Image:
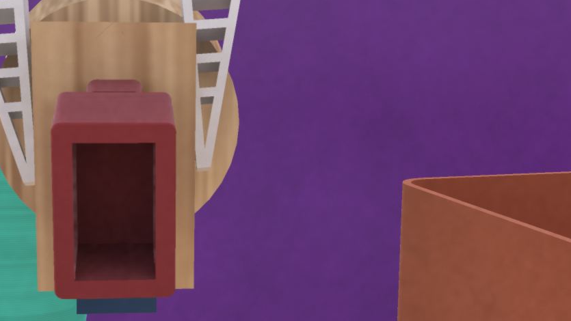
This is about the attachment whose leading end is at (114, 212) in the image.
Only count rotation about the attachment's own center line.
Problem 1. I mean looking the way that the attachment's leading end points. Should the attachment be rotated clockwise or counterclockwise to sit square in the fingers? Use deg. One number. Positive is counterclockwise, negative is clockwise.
-4.6
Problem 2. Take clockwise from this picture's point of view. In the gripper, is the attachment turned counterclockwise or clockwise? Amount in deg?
Clockwise, 4.6 degrees
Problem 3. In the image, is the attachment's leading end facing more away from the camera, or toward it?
Toward
